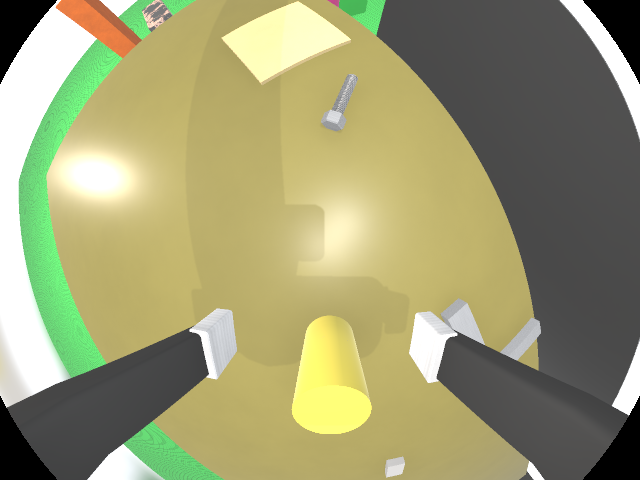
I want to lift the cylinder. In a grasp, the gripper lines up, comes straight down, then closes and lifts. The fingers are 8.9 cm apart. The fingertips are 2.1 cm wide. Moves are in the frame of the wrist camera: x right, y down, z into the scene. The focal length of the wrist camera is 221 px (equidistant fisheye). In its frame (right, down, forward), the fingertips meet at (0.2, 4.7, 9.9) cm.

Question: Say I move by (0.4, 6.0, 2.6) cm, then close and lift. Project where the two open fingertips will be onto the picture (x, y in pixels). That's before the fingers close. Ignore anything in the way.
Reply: (263, 393) and (391, 393)

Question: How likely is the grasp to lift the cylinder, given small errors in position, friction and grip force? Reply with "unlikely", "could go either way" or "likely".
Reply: unlikely

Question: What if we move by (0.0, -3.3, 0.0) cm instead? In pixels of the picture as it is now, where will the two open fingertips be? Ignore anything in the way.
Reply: (230, 266) and (417, 269)

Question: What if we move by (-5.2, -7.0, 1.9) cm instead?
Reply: (171, 202) and (308, 196)
